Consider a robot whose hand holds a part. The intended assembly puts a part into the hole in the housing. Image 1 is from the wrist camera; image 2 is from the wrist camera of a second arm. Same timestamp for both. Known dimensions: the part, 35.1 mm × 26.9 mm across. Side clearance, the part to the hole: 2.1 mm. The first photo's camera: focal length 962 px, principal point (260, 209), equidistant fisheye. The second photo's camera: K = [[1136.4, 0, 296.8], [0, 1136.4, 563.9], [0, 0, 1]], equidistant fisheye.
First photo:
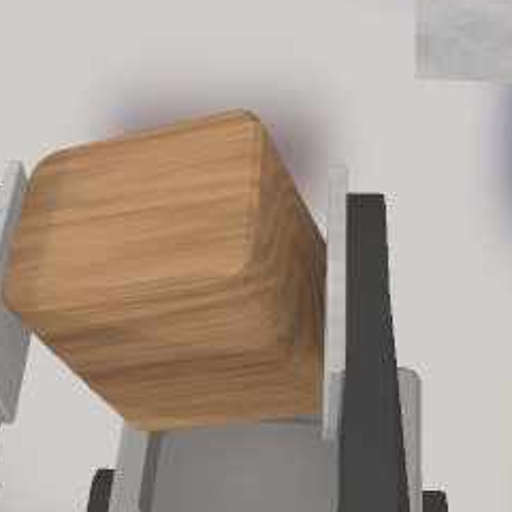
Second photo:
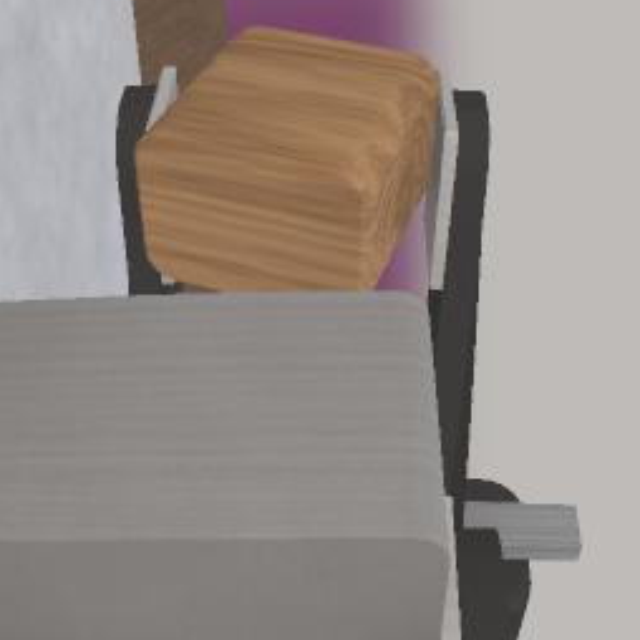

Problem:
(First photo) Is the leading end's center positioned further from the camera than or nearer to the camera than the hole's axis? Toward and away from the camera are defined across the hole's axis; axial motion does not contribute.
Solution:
further
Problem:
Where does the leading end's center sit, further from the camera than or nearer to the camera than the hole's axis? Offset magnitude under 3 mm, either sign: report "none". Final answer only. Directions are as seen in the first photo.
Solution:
further
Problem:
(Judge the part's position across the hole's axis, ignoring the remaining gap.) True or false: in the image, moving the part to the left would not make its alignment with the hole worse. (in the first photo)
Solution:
False
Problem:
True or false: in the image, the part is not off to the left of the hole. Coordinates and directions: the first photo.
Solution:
False
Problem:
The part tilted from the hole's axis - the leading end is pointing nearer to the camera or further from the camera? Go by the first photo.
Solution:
nearer
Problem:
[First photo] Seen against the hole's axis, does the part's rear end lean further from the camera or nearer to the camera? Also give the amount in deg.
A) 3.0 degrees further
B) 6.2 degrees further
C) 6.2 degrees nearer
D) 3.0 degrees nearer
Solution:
A
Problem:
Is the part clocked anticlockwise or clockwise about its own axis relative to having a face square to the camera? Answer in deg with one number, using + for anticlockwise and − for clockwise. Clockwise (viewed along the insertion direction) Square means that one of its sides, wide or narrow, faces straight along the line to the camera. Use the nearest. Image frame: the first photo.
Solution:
-35.8
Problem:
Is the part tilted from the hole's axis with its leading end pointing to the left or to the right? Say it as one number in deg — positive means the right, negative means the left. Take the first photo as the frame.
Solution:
19.5
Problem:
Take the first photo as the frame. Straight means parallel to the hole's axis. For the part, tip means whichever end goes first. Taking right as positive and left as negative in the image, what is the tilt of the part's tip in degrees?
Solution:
19.5°
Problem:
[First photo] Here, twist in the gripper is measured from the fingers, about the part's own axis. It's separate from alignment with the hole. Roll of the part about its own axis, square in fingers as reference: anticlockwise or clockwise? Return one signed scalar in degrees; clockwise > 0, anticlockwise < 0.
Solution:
0.1
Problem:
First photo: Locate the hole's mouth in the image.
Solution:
(252, 464)
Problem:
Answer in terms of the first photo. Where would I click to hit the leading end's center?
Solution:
(234, 347)
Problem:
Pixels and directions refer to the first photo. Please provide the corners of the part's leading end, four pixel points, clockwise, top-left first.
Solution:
(147, 294), (339, 262), (338, 408), (128, 431)
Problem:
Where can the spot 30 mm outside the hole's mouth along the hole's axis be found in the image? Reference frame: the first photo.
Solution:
(247, 390)
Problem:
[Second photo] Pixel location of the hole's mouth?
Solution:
(217, 428)
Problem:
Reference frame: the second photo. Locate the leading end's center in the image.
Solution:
(247, 230)
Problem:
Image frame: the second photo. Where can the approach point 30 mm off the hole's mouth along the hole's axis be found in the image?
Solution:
(231, 276)
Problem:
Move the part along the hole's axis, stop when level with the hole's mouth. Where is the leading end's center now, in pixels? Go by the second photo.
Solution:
(233, 398)
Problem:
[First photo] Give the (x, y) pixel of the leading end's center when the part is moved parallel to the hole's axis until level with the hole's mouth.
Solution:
(242, 437)
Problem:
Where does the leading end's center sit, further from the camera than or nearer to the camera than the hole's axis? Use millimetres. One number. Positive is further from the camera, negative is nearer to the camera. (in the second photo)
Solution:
-5.5
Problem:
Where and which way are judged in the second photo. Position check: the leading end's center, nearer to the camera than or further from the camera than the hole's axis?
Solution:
nearer
